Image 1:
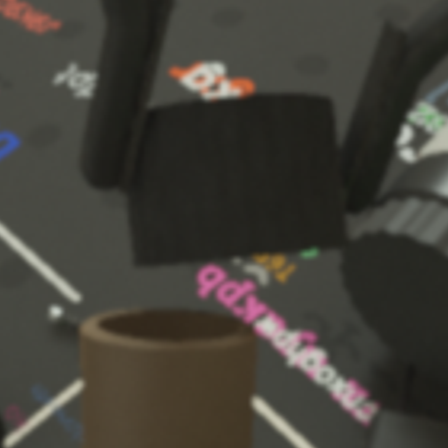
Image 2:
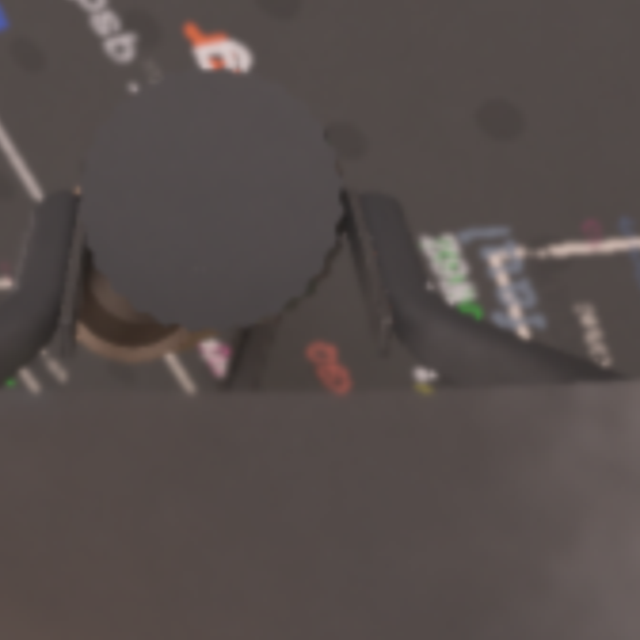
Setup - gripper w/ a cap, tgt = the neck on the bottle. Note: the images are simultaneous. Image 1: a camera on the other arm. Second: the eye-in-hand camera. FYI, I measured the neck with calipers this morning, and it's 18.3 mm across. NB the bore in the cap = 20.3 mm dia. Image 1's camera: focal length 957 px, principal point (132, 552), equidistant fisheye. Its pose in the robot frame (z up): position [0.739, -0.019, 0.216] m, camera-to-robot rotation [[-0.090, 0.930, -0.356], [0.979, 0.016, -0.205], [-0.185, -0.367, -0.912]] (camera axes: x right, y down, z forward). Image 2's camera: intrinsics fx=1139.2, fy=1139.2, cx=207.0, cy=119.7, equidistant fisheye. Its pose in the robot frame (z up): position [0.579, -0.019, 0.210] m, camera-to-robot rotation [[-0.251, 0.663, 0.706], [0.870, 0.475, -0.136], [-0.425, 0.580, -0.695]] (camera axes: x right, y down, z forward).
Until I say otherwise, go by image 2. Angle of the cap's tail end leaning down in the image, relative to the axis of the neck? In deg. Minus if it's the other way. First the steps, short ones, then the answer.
Leading end at (231, 211)
10 mm back along its center line: (218, 203)
If it were straight, that would be at (227, 221)
The difference has a component of 17.0 px up in the image
At about 10.26 px/mm, that's 17.0 / 10.26 = 1.7 mm
Its tail end leans asin(1.7 / 10) = 10° that way, so its leading end points down in the image
So: -10
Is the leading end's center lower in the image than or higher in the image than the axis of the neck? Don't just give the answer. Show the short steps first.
Leading end at (231, 211), neck at (130, 282)
Gap along the axis ≈ 5.8 mm
Pushed straight on, it lands at (233, 207)
Its miss has a component of 76.4 px up in the image
Scale that way ≈ 8.91 px/mm
Offset = 76.4 / 8.91 = 8.6 mm
So: higher
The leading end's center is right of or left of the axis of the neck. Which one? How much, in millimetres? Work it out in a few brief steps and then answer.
Leading end at (231, 211), neck at (130, 282)
Gap along the axis ≈ 5.8 mm
Pushed straight on, it lands at (233, 207)
Its miss has a component of 103.2 px right
Scale that way ≈ 8.96 px/mm
Offset = 103.2 / 8.96 = 11.5 mm
So: right, 11.5 mm
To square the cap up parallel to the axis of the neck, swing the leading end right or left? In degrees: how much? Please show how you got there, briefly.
Leading end at (231, 211)
10 mm back along its center line: (218, 203)
If it were straight, that would be at (227, 221)
The difference has a component of 8.9 px left
At about 10.3 px/mm, that's 8.9 / 10.3 = 0.9 mm
Its tail end leans asin(0.9 / 10) = 5° that way, so its leading end points right
So: left, 5°
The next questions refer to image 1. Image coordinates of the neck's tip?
(169, 324)
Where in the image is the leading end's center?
(241, 256)
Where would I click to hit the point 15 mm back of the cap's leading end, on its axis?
(226, 127)
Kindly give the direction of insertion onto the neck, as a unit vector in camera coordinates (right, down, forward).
[-0.01, 0.90, 0.44]
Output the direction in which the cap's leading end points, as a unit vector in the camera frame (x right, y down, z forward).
[0.12, 0.94, 0.31]
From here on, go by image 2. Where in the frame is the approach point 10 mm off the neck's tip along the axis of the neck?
(118, 297)
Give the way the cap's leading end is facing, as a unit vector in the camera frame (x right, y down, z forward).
[0.15, 0.16, 0.98]
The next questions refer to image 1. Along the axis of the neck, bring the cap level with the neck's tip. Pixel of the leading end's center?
(239, 305)
